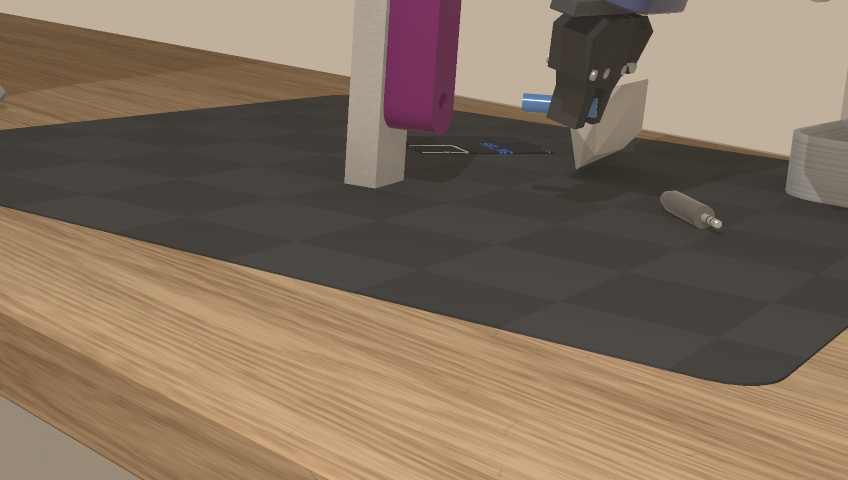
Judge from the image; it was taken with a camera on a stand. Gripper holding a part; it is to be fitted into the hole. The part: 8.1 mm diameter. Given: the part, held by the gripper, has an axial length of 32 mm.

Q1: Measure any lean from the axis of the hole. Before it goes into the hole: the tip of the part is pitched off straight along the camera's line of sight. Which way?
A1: Toward the lens

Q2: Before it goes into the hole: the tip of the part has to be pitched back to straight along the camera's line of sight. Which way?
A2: Away from the lens

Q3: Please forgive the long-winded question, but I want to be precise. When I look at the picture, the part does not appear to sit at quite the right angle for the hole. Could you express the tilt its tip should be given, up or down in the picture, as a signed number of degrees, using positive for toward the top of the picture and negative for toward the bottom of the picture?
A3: +2.8°

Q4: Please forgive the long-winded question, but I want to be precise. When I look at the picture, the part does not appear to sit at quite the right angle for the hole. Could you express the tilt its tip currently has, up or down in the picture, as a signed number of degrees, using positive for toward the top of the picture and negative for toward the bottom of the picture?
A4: -2.8°

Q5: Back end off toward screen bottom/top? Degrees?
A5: Toward screen top, 2.8°

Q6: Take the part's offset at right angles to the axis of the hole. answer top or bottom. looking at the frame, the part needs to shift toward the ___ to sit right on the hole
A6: bottom

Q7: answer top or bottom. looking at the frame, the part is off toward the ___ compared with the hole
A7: top
